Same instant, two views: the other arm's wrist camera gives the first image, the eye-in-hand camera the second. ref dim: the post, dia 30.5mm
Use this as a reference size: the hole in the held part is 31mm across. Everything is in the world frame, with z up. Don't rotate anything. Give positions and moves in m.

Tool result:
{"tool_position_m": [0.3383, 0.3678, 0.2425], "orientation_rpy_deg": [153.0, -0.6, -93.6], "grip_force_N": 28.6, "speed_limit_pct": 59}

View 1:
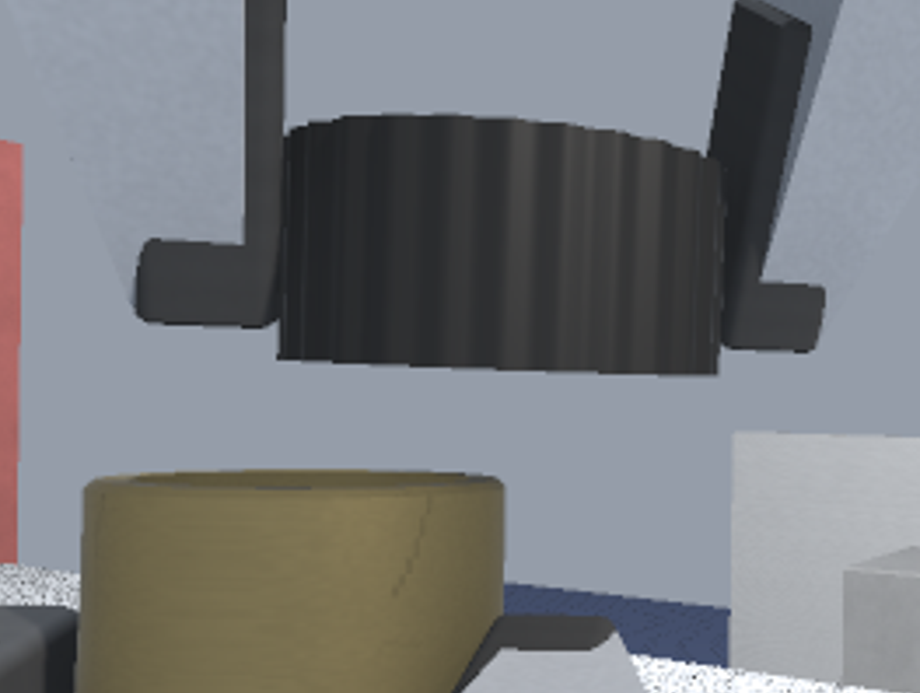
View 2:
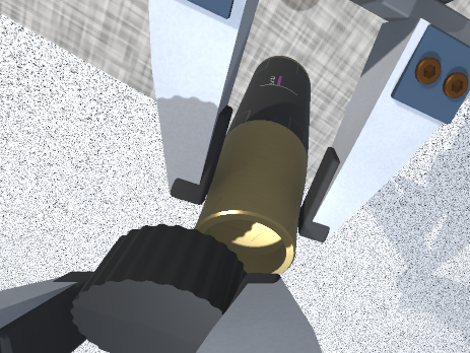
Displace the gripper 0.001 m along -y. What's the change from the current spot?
[0.0000, -0.0010, 0.0000]
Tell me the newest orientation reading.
[153.0, -0.6, -93.6]
